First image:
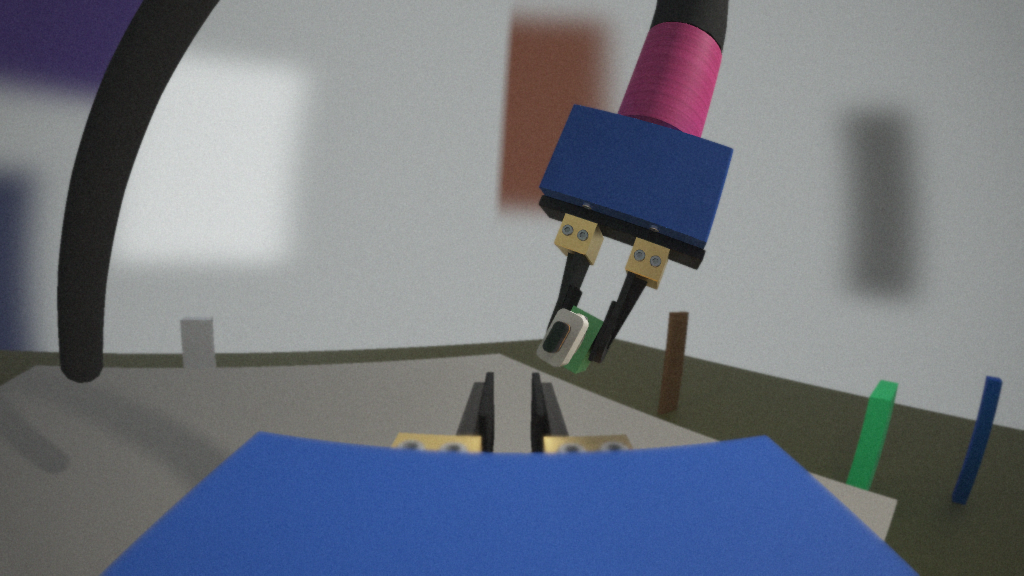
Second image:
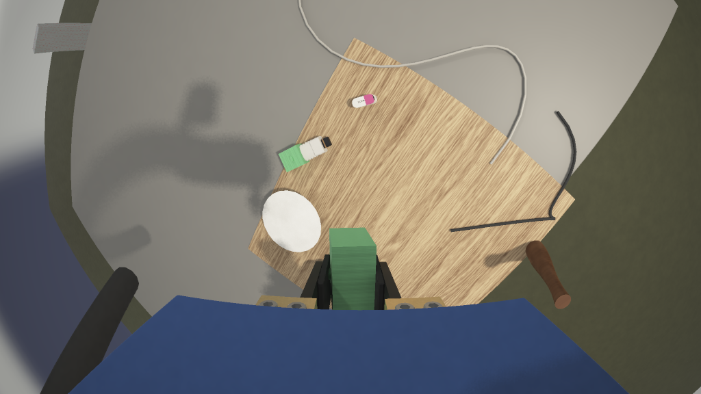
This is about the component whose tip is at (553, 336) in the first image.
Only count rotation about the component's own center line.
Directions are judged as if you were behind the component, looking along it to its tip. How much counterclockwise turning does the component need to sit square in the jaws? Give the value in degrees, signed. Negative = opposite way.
-6
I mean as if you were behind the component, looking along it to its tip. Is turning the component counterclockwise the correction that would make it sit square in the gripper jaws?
No
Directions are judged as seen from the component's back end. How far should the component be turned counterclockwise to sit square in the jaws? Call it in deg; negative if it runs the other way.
-6
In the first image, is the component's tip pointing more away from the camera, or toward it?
Toward
